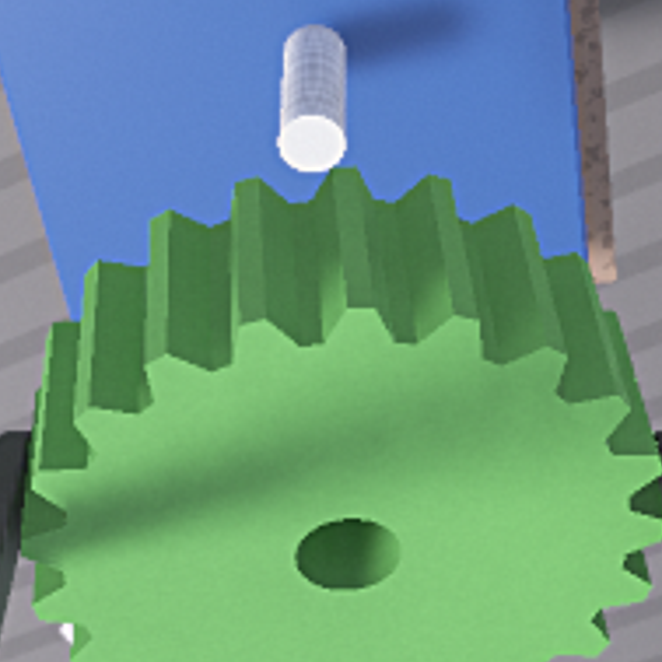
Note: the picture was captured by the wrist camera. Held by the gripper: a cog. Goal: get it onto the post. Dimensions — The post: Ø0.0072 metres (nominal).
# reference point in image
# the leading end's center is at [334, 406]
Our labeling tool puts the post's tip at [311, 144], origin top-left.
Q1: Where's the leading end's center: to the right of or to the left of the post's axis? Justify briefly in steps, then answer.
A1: Leading end at [334, 406], post at [311, 144]
Gap along the axis ≈ 45.3 mm
Pushed straight on, it lands at [336, 141]
Its miss has a component of 24.4 px to the right
Scale that way ≈ 9.16 px/mm
Offset = 24.4 / 9.16 = 2.7 mm
So: Right
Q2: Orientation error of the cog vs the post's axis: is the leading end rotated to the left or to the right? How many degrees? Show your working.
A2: Leading end at [334, 406]
10 mm back along its center line: [342, 489]
If it were straight, that would be at [333, 483]
The difference has a component of 8.4 px to the right
At about 12.11 px/mm, that's 8.4 / 12.11 = 0.7 mm
Its tail end leans asin(0.7 / 10) = 4° that way, so its leading end points to the left
So: 4° left
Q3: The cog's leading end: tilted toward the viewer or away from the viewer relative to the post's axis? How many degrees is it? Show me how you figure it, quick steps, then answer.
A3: Leading end at [334, 406]
10 mm back along its center line: [342, 489]
If it were straight, that would be at [333, 483]
The difference has a component of 6.3 px away from the viewer
At about 9.08 px/mm, that's 6.3 / 9.08 = 0.7 mm
Its tail end leans asin(0.7 / 10) = 4° that way, so its leading end points toward the viewer
So: 4° toward
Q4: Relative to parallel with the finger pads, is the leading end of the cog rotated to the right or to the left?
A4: Left
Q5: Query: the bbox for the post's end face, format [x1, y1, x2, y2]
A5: [279, 115, 344, 172]
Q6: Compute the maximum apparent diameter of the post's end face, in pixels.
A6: 66
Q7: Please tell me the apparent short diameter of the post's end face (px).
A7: 57
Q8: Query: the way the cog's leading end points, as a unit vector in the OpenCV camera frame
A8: [-0.07, -0.62, 0.78]
